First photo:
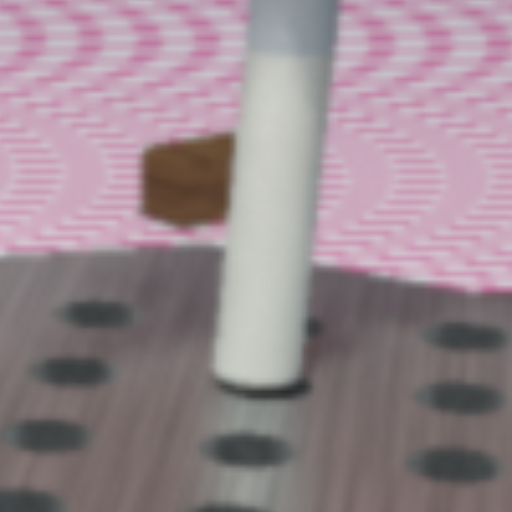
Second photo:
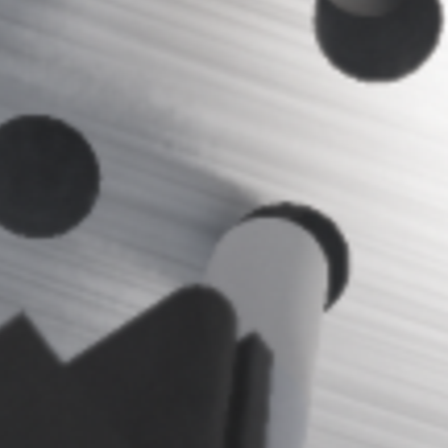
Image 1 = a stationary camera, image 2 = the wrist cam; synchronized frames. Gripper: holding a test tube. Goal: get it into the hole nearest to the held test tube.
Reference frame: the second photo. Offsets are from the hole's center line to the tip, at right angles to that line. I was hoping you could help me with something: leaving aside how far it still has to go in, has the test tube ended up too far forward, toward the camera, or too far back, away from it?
back
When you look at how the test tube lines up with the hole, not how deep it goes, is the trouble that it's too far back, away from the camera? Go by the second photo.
Yes
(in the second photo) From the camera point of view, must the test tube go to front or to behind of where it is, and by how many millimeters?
To front, 1.0 mm
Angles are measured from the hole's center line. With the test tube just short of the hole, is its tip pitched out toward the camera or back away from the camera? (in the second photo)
Back away from the camera
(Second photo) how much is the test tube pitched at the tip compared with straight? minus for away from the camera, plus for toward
-3°
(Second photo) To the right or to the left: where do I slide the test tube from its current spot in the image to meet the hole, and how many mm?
To the right, 1.8 mm
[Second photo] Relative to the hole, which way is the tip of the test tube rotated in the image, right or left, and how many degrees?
Right, 2 degrees
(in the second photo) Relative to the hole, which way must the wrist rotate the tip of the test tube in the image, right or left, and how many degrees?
Left, 2 degrees
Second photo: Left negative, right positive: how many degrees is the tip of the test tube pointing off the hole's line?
2°
